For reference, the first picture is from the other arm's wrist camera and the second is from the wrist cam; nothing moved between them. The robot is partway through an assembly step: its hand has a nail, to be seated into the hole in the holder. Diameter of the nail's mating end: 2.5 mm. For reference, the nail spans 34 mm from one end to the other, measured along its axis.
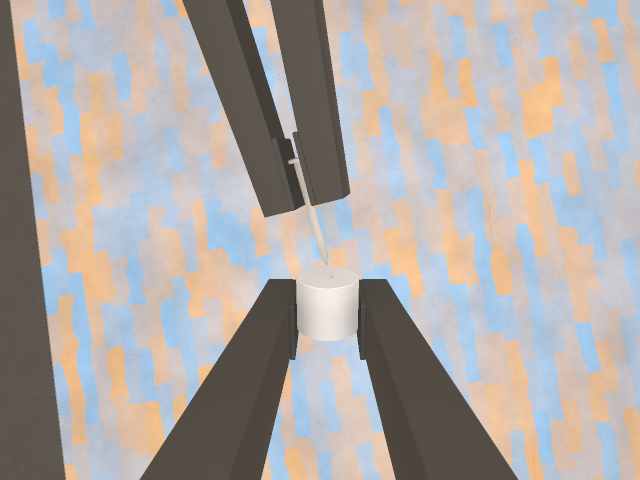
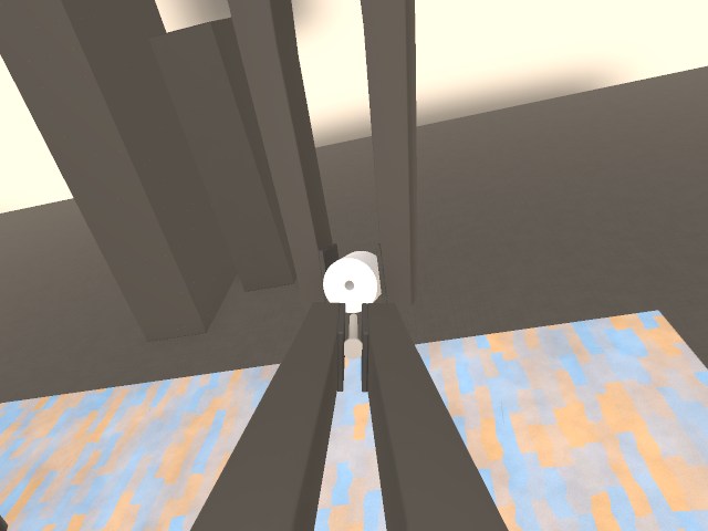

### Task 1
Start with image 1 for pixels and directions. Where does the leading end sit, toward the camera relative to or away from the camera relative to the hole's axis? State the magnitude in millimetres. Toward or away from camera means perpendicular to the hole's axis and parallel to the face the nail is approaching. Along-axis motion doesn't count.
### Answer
Away, 9.6 mm
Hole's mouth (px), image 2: [349, 285]
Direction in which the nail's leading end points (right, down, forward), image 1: [0.27, 0.93, 0.25]
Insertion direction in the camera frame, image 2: [0.27, -0.18, 0.95]
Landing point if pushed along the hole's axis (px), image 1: [327, 265]
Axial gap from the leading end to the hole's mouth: 0.2 mm
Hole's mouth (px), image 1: [327, 276]
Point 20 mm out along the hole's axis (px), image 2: [330, 300]
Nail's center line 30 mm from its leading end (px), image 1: [300, 171]
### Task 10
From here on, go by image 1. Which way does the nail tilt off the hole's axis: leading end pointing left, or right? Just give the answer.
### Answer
Right
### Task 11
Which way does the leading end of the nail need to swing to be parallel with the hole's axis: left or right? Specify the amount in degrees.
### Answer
Left, 15°
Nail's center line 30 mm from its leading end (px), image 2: [353, 344]
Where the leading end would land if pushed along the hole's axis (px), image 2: [353, 314]
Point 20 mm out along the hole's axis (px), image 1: [327, 209]
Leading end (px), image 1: [327, 265]
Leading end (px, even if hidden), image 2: [353, 314]
